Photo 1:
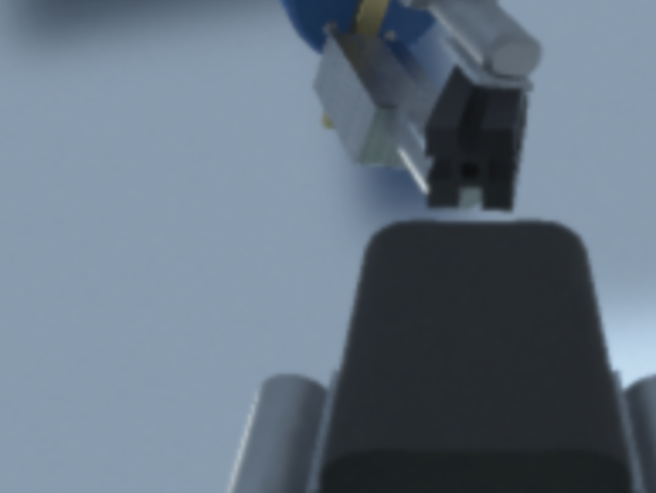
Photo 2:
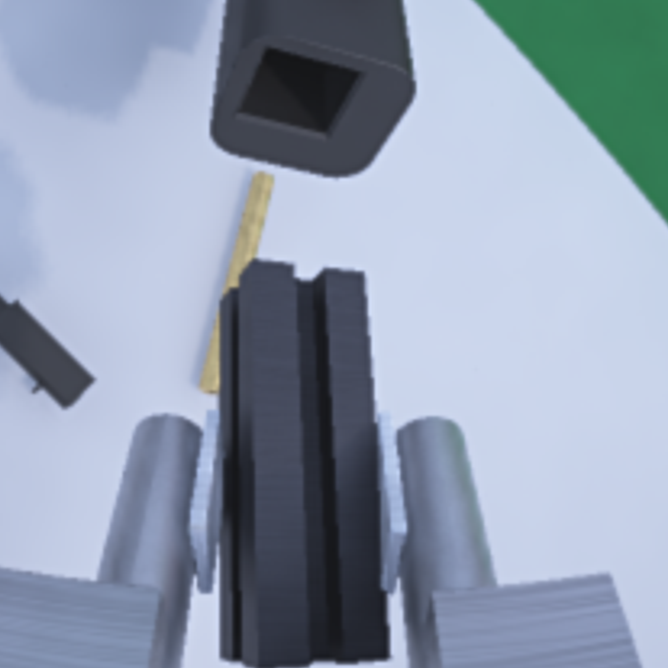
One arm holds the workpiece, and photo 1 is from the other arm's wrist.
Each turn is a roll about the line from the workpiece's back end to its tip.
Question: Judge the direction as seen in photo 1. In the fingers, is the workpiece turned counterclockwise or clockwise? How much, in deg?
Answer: Counterclockwise, 20°
